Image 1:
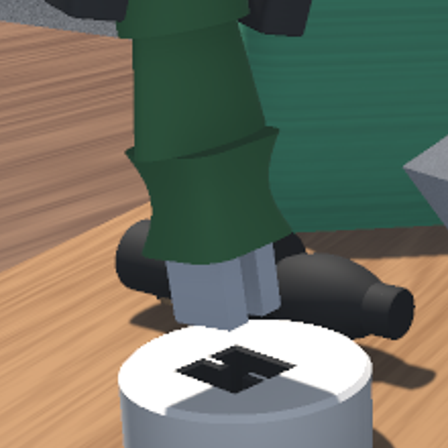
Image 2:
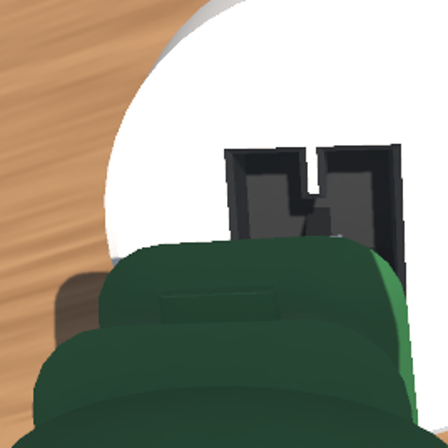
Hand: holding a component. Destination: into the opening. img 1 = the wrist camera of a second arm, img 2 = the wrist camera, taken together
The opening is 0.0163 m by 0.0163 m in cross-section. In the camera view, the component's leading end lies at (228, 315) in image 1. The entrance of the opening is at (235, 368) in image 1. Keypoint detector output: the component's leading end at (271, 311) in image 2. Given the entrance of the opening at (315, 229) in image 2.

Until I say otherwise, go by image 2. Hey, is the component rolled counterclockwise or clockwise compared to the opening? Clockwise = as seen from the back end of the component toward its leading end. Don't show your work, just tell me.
counterclockwise
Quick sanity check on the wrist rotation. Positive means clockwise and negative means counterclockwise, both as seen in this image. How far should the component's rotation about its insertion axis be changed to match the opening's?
3°
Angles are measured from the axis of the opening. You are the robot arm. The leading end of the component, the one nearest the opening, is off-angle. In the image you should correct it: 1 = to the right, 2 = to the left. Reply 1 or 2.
2
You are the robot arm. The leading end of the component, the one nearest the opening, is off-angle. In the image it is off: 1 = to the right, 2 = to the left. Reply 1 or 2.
1
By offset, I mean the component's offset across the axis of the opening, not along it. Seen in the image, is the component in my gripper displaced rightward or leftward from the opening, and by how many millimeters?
Leftward, 3.6 mm
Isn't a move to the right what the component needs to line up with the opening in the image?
Yes
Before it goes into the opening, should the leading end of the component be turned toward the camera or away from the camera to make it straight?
toward
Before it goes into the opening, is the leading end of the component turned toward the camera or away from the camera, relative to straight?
away
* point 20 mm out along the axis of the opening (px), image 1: (231, 274)
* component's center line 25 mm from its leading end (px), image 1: (210, 190)
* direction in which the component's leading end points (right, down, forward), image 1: [0.11, 0.93, 0.34]
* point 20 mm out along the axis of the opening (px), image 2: (312, 311)
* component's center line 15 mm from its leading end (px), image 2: (254, 373)
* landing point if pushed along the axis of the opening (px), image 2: (278, 257)
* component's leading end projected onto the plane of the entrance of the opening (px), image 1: (231, 378)
